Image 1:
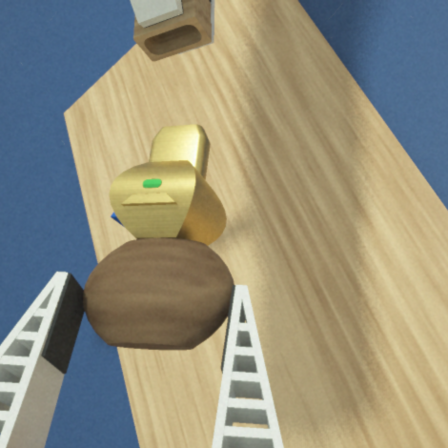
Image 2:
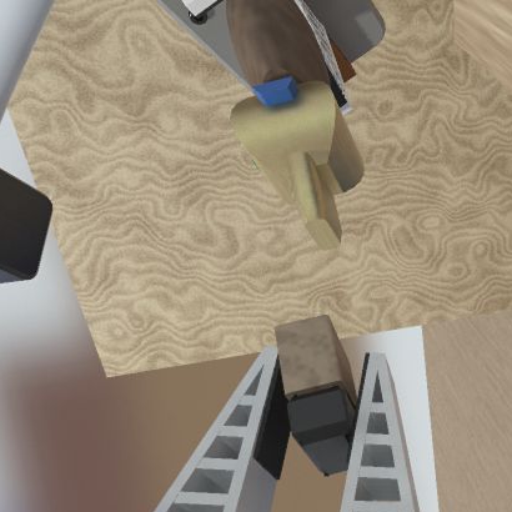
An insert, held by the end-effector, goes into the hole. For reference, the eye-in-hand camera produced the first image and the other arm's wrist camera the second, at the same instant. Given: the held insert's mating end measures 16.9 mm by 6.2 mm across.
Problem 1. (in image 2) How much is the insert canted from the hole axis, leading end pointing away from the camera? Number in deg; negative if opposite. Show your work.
Leading end at [323, 235]
50 mm back along its center line: [282, 58]
If it were straight, that would be at [289, 81]
The difference has a component of 24.9 px toward the camera
At about 3.63 px/mm, that's 24.9 / 3.63 = 6.9 mm
Its tail end leans asin(6.9 / 50) = 8° that way, so its leading end points away from the camera
Answer: 8

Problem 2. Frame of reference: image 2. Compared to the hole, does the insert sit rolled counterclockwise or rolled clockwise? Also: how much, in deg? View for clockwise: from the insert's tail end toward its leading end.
7 deg clockwise

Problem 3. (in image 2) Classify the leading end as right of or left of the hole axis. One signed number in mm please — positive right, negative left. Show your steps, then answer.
Leading end at [323, 235], hole at [314, 346]
Gap along the axis ≈ 27.4 mm
Pushed straight in, it lands at [346, 340]
Its miss has a component of 32.1 px right
Scale that way ≈ 5.2 px/mm
Offset = 32.1 / 5.2 = 6.2 mm
Answer: 6.2

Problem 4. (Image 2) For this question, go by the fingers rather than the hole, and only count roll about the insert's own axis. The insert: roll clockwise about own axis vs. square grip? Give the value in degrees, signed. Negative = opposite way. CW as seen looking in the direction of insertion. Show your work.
Across its leading end, its midline runs from [312, 238] to [333, 232]
Square in the fingers, that would run from [314, 239] to [332, 231]
So it's rolled about 14° counterclockwise
Answer: -14

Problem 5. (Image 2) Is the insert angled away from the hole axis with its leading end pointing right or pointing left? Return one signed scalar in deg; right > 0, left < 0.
1
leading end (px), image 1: [183, 130]
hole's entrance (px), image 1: [172, 40]
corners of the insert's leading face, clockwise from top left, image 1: [159, 126], [200, 123], [206, 133], [166, 136]
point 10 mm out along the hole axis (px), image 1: [172, 67]
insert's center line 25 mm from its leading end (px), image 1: [171, 209]
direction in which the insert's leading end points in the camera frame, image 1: [0.07, -0.96, 0.28]
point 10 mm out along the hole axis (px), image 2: [306, 306]
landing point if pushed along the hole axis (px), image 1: [184, 55]

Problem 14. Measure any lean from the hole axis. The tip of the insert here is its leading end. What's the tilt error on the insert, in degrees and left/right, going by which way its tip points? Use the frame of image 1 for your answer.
7° right
